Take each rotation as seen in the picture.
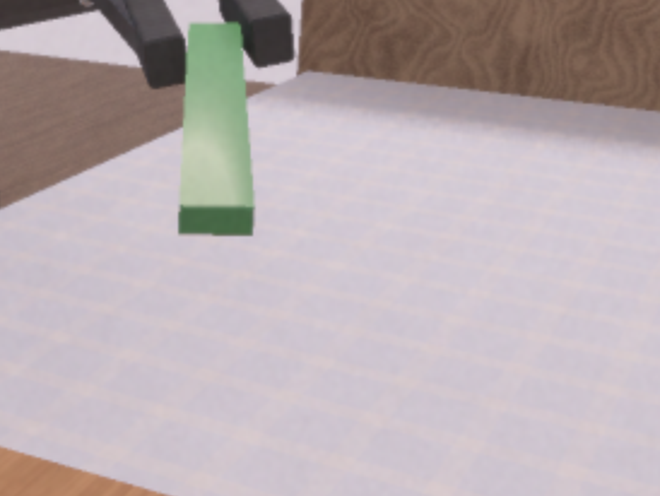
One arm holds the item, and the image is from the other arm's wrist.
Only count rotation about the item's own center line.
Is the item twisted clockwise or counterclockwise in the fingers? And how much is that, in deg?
Clockwise, 9 degrees
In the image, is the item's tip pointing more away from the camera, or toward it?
Toward
